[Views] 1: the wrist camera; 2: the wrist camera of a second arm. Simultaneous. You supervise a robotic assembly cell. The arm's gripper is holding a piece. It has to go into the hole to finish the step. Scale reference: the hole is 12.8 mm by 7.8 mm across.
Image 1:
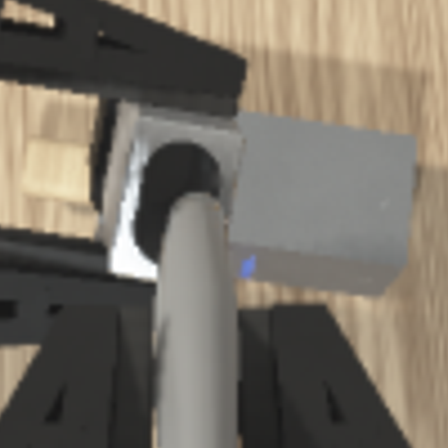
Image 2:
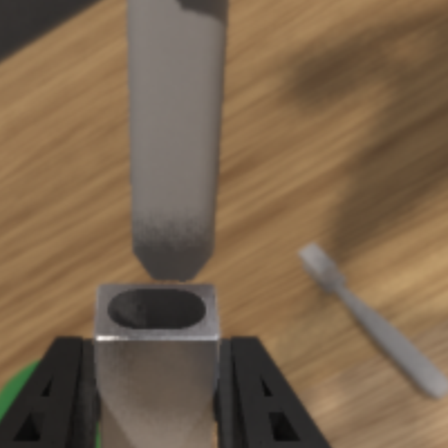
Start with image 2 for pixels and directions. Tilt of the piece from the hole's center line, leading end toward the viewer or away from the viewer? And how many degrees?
Away, 3 degrees

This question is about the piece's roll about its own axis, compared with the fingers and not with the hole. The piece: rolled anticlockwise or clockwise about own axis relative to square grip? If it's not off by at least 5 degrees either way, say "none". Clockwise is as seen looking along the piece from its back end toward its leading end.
Clockwise

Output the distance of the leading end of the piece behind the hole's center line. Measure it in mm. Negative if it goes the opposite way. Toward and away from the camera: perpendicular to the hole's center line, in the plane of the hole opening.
1

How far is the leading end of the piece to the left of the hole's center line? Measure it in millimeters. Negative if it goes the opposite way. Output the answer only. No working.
-2
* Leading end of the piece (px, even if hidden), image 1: (190, 237)
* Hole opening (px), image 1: (176, 204)
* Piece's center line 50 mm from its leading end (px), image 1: (196, 384)
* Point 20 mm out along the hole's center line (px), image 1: (189, 248)
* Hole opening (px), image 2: (156, 308)
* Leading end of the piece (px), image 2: (172, 273)
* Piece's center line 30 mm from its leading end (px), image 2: (176, 57)
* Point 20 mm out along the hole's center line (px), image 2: (156, 176)
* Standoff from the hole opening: 5 mm
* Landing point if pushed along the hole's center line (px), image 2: (172, 301)
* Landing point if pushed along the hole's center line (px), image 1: (187, 227)

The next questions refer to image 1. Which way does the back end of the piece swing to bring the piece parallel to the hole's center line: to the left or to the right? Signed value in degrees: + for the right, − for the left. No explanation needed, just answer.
3
